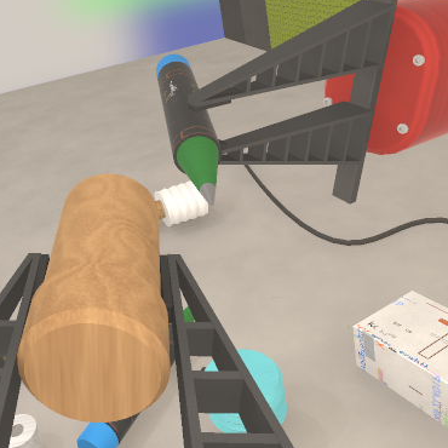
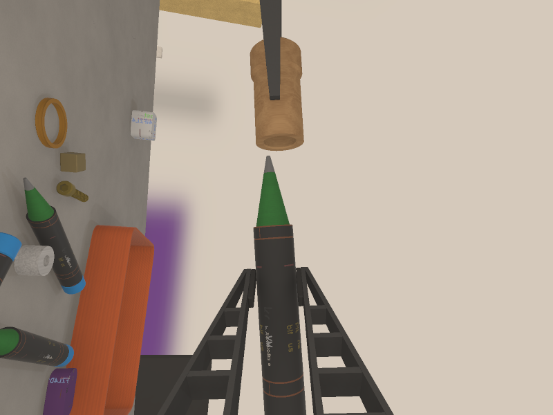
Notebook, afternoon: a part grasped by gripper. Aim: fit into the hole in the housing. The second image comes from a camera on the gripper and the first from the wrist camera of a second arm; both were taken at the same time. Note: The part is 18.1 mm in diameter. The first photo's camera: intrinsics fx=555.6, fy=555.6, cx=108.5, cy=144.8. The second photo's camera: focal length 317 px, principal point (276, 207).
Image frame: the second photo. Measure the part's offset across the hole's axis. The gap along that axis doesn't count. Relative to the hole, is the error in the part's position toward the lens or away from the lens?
Toward the lens

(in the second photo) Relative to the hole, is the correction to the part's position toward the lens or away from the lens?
Away from the lens

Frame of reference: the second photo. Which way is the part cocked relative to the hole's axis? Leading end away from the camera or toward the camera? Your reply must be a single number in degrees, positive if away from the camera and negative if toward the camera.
-3

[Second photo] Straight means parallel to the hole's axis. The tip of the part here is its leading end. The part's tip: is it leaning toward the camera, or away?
toward

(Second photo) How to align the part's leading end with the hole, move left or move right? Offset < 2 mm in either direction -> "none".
right

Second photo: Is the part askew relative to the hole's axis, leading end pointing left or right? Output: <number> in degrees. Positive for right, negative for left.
-1
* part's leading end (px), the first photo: (211, 203)
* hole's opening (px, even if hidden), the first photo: (110, 215)
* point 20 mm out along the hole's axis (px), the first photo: (114, 181)
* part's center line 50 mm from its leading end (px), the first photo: (191, 135)
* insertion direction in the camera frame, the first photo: [-0.07, 0.43, -0.90]
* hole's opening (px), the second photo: (279, 142)
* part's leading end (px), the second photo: (268, 156)
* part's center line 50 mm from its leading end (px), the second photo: (275, 264)
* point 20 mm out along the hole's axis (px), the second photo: (281, 176)
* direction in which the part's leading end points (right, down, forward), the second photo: [-0.07, -0.99, 0.10]
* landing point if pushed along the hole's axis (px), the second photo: (266, 120)
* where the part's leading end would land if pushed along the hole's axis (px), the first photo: (217, 235)

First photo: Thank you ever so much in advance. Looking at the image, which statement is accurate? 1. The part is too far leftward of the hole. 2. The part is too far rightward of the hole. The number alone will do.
2
